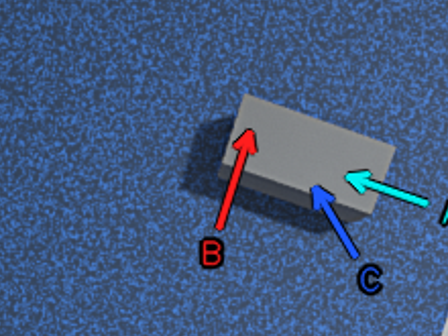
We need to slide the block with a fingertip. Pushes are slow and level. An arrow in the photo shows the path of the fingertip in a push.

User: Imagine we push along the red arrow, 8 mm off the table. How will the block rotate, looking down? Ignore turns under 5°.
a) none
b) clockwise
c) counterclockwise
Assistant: b
